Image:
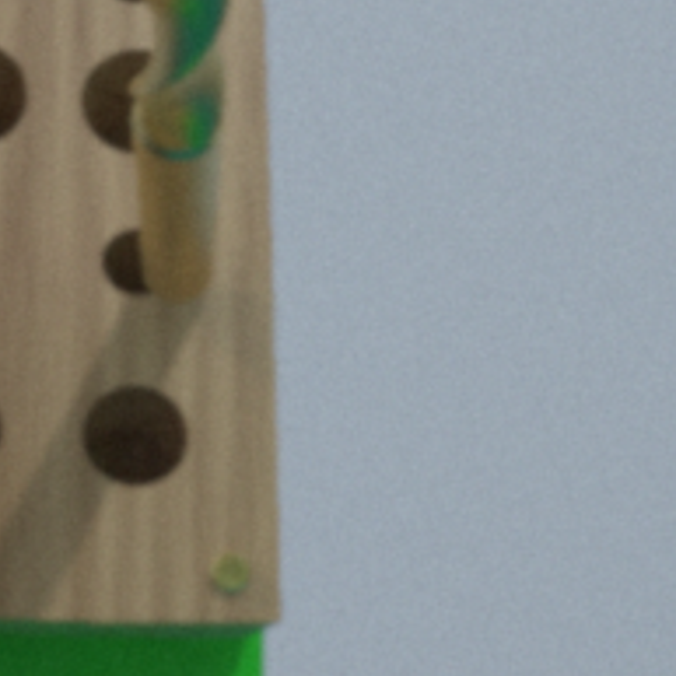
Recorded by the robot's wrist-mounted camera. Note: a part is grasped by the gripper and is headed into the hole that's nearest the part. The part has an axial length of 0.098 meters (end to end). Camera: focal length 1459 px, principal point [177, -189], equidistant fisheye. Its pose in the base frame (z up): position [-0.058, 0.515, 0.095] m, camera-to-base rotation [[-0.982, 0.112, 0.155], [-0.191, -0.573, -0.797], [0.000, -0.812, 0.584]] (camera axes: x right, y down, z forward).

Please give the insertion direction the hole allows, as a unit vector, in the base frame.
[0.27, -0.96, 0.00]

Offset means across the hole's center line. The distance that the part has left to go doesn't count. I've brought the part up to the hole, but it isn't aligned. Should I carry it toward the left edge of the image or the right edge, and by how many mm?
The left edge, 4.7 mm

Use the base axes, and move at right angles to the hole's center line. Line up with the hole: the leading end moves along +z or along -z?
+z

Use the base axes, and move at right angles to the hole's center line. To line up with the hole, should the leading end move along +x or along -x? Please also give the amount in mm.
+x, 4.3 mm

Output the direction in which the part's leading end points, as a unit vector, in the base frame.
[0.19, -0.98, 0.00]

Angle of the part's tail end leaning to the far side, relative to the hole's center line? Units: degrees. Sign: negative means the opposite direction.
-1

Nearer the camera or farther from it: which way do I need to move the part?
Farther from it.
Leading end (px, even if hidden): [178, 271]
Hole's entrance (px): [137, 262]
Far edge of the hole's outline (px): [145, 229]
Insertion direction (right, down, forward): [-0.08, 0.58, 0.81]
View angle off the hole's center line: 18°
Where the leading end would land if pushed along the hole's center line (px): [176, 277]
